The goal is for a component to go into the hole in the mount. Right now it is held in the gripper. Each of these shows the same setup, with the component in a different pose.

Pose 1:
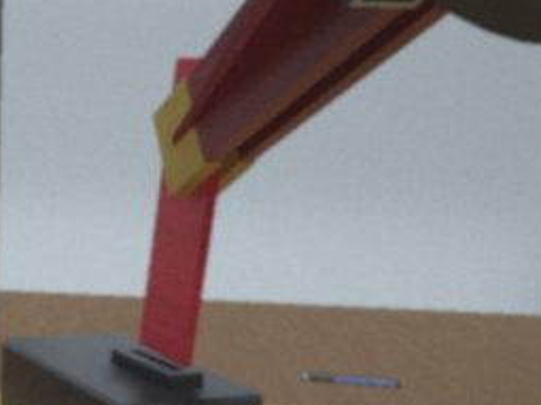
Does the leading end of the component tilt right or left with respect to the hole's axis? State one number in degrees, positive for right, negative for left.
-3.5

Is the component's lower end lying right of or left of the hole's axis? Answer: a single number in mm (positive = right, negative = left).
2.3

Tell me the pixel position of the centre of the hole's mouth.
(155, 359)

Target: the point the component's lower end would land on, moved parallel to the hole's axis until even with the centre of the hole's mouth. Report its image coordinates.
(163, 362)

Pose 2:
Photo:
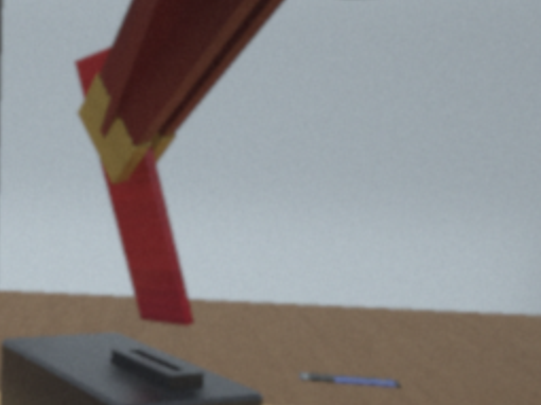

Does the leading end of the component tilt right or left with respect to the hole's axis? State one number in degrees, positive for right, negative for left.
17.8

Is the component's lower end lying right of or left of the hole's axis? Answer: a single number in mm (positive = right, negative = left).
2.5

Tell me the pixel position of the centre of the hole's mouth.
(155, 359)

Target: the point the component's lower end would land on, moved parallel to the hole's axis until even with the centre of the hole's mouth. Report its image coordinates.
(164, 348)

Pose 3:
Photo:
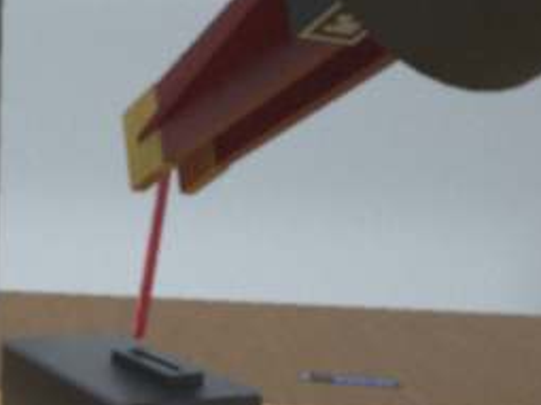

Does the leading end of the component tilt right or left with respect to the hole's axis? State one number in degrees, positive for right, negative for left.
-5.3

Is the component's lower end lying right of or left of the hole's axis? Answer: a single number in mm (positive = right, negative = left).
-6.1

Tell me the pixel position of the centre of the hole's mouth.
(155, 359)

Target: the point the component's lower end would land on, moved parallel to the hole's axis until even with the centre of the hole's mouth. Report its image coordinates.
(136, 350)

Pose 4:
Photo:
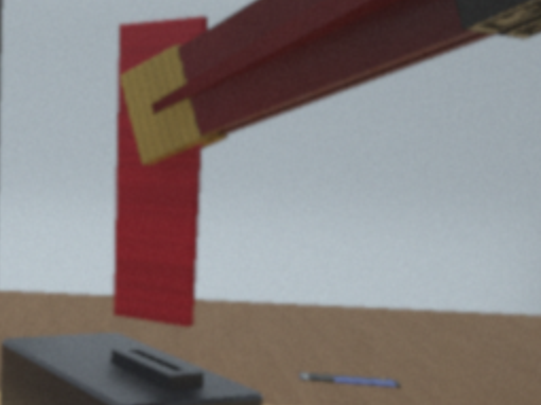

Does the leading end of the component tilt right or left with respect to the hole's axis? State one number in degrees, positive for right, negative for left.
2.3

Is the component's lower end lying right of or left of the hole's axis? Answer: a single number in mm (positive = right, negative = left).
-1.9

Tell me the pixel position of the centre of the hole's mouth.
(155, 359)

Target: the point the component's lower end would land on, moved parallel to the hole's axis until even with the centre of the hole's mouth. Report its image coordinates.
(149, 358)

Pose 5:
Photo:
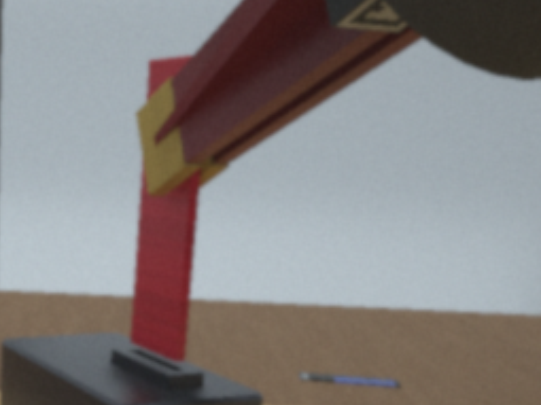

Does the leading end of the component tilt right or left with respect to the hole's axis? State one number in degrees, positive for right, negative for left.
0.0

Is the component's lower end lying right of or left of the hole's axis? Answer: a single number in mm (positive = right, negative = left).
0.0

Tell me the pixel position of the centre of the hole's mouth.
(155, 359)

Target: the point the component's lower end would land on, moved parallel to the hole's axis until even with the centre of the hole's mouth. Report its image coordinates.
(155, 359)

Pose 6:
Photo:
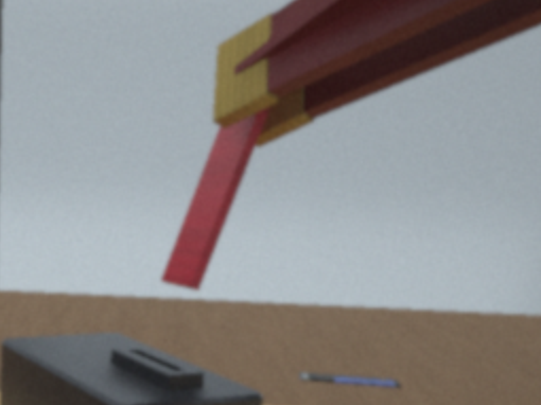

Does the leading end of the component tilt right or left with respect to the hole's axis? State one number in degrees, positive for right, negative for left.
-16.7

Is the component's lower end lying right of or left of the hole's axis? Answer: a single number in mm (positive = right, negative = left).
5.2

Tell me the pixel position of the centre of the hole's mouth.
(155, 359)

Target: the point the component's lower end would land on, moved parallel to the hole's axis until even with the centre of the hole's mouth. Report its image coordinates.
(172, 356)
